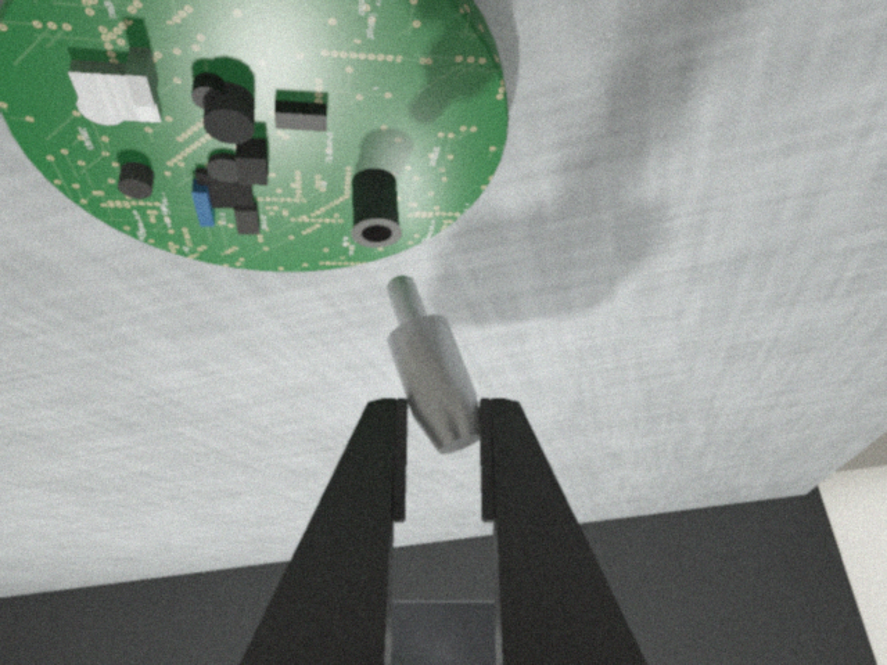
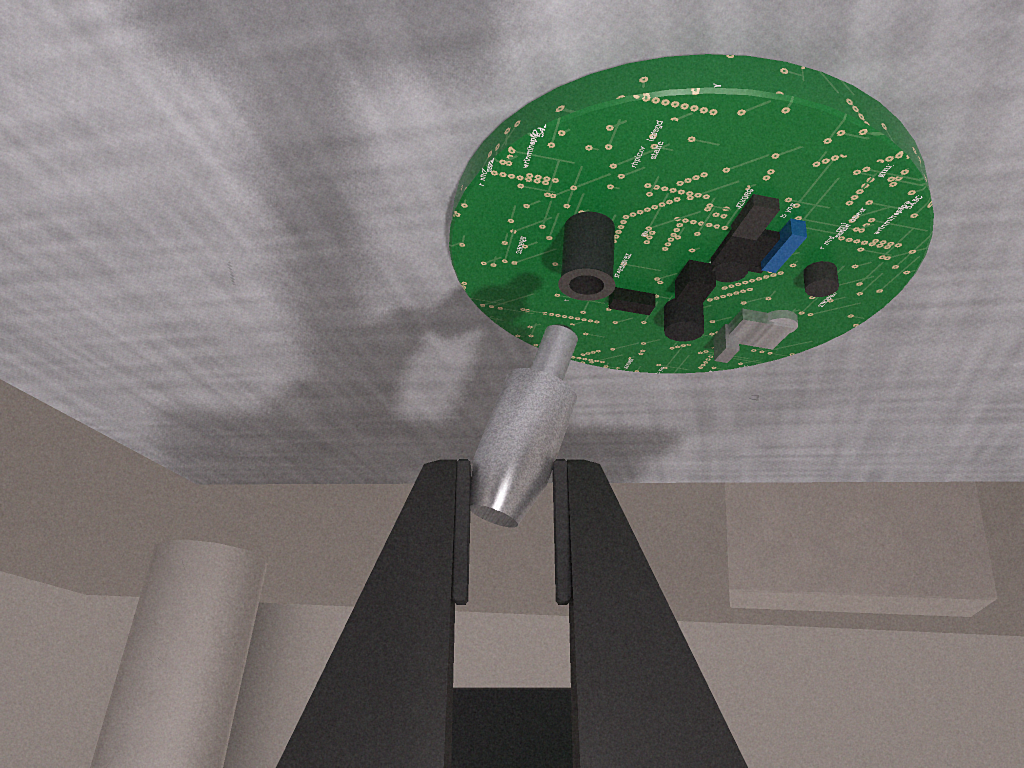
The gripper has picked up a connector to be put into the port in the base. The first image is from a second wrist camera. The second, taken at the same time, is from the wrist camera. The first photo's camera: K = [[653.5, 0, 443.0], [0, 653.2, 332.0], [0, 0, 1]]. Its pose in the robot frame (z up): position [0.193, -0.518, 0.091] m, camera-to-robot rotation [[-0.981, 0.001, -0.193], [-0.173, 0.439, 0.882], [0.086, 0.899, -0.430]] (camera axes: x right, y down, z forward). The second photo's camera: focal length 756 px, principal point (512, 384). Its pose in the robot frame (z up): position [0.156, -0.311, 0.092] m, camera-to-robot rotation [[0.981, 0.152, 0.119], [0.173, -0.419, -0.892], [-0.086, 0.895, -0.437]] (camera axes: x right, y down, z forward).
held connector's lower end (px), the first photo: (398, 281)
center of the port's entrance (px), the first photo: (376, 233)
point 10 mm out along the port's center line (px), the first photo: (379, 279)
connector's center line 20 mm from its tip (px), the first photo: (434, 376)
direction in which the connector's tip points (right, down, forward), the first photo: [-0.33, -0.85, 0.40]
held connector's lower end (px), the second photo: (563, 331)
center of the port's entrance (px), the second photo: (586, 285)
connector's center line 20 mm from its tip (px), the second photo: (522, 438)
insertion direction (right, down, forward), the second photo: [0.09, -0.90, 0.44]
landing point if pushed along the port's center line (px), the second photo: (566, 279)
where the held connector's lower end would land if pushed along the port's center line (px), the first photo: (395, 235)
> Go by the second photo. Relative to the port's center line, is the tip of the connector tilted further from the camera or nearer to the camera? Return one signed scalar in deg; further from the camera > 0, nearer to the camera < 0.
1
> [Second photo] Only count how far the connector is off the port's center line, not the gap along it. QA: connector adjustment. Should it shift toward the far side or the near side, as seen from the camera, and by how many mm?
Far side, 1 mm
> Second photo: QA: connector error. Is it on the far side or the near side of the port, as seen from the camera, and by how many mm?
Near side, 1 mm
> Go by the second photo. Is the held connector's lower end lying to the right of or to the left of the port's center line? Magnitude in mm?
3 mm left
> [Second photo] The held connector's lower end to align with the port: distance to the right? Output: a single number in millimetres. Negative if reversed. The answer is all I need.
3
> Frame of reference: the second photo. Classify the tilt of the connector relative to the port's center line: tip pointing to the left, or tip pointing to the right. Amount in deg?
15° right
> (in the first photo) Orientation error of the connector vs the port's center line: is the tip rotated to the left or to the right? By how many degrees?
15° left
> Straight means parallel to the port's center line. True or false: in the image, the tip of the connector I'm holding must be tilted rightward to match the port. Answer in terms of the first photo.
True
